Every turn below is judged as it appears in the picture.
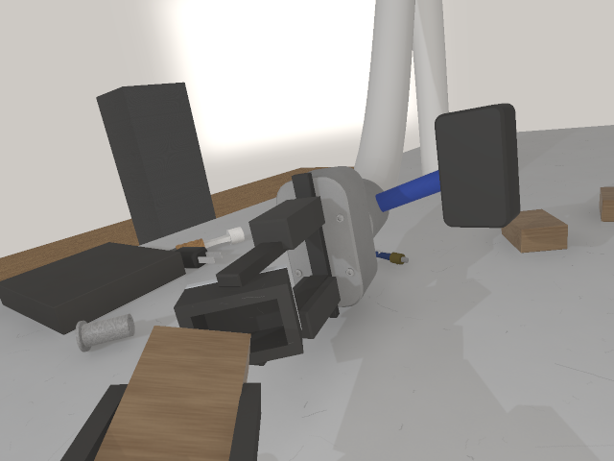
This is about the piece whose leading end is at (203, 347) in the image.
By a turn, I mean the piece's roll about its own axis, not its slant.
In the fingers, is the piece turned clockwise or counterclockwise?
clockwise

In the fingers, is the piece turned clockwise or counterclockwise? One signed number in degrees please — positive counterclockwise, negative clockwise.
-5
